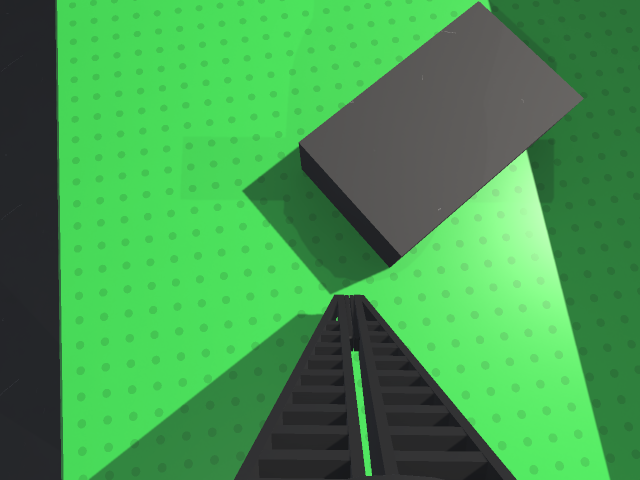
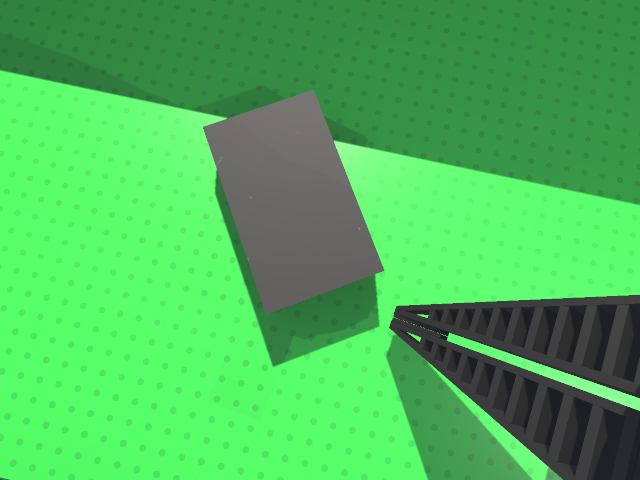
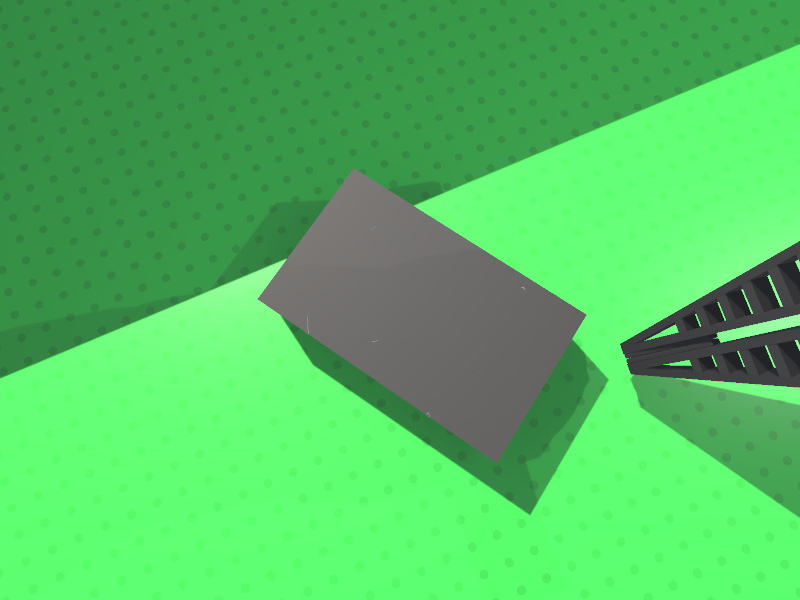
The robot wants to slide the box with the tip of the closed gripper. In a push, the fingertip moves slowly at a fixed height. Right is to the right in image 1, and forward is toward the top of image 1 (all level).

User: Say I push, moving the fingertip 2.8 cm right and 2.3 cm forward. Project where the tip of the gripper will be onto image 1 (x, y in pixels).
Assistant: (422, 240)

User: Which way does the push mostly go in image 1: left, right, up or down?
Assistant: right

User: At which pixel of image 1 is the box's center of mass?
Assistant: (433, 136)

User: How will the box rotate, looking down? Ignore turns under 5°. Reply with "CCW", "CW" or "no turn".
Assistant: CCW
